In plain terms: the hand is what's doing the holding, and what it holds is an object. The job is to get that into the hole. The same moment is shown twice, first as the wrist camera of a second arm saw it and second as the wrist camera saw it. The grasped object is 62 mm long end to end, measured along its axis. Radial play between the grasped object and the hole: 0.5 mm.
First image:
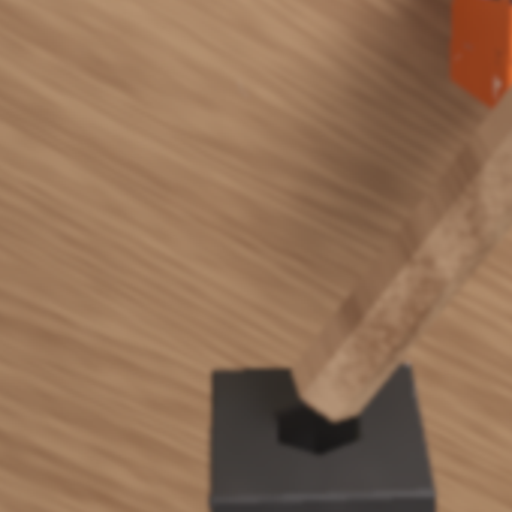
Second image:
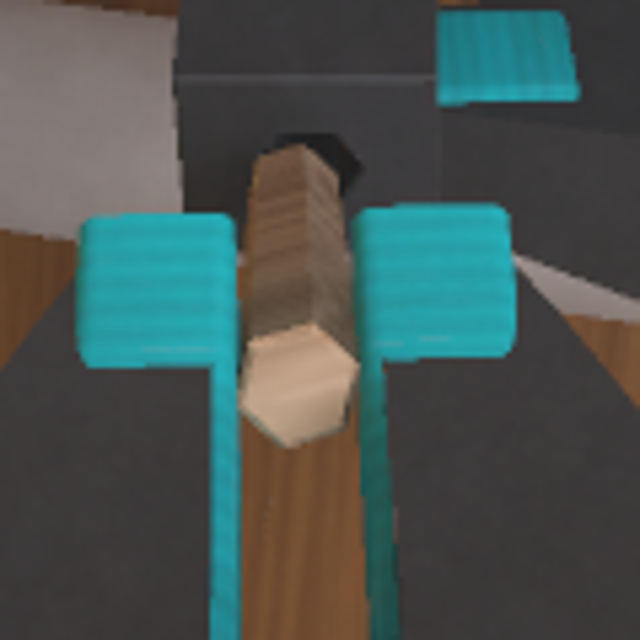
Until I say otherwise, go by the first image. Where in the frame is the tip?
[321, 395]
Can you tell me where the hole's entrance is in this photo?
[317, 425]
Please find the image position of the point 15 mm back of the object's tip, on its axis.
[417, 275]
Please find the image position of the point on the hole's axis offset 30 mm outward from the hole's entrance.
[315, 116]
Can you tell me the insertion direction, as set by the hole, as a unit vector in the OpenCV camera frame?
[0.00, 0.84, 0.54]
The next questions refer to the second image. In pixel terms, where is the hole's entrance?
[309, 170]
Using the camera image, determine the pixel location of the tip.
[292, 187]
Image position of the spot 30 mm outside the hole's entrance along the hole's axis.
[294, 460]
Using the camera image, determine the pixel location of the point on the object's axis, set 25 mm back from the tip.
[294, 250]
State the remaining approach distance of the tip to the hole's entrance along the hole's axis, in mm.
2 mm
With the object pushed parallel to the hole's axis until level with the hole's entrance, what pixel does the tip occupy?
[293, 165]
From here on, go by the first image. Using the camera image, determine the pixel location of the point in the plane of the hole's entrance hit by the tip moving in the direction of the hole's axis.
[321, 417]
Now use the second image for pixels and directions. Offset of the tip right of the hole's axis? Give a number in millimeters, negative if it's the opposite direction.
-1
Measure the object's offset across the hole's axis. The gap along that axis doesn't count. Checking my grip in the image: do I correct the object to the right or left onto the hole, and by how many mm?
Right, 1 mm
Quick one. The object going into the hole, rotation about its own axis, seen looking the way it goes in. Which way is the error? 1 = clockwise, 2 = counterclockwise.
2
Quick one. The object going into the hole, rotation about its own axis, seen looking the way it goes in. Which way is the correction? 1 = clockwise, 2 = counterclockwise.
1
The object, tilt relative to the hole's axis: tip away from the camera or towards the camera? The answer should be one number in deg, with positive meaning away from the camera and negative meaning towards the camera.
33.0
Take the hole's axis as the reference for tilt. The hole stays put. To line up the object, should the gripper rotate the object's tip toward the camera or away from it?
Rotate the tip 33.0° toward the camera.
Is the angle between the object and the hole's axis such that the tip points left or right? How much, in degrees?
1.0° left
